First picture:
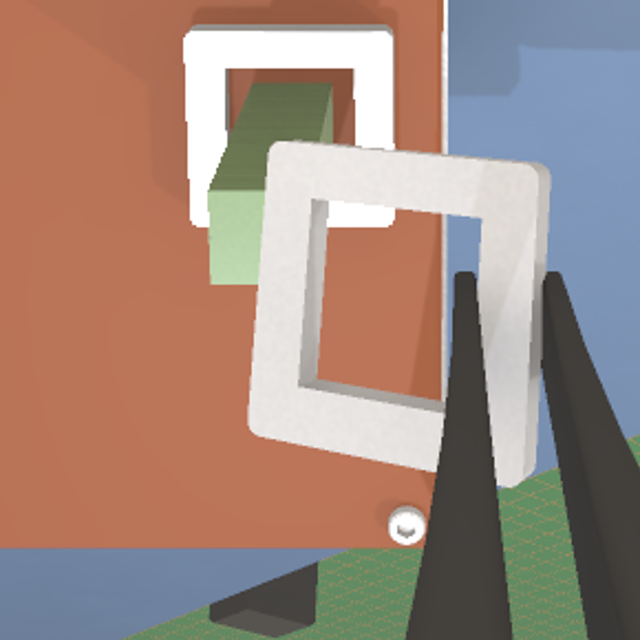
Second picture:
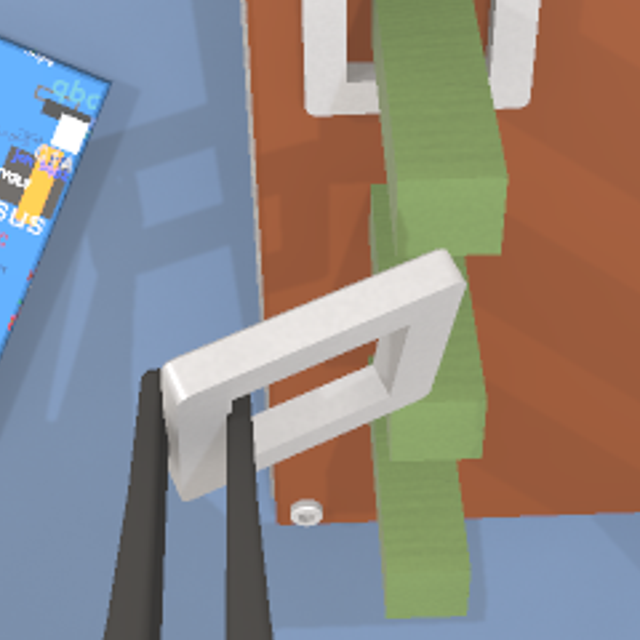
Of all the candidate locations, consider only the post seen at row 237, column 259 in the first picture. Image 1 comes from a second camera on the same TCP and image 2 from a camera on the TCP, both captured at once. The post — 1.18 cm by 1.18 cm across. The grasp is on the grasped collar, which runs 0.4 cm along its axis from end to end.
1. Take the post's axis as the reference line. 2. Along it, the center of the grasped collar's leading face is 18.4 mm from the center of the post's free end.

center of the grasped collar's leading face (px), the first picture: (404, 298)
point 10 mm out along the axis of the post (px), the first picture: (247, 277)
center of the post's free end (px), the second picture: (450, 218)
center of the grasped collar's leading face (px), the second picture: (298, 363)
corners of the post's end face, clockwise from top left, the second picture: (397, 180), (508, 176), (500, 254), (395, 257)
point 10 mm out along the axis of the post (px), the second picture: (460, 284)
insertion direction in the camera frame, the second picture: [-0.01, -0.67, 0.74]
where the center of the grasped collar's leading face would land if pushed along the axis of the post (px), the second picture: (293, 236)
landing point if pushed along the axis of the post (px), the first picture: (406, 222)

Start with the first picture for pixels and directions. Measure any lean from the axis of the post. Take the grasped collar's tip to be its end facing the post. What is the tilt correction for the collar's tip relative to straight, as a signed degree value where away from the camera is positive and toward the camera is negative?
-15.2°

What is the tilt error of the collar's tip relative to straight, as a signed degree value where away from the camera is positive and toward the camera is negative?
+15.2°

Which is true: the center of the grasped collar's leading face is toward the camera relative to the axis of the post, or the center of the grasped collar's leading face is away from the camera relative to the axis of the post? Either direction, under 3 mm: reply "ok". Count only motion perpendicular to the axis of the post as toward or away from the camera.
toward

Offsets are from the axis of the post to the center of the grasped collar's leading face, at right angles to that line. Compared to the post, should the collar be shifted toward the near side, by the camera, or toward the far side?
Toward the far side, 4.6 mm.

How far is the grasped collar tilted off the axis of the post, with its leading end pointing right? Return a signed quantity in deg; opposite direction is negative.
26.2

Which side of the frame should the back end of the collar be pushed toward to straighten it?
Right

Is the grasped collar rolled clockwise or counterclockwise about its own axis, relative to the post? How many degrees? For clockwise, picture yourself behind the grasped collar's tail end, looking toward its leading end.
0.0°

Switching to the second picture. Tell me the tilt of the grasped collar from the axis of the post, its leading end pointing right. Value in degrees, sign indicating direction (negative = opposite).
-22.0

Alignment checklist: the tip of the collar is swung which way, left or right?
left
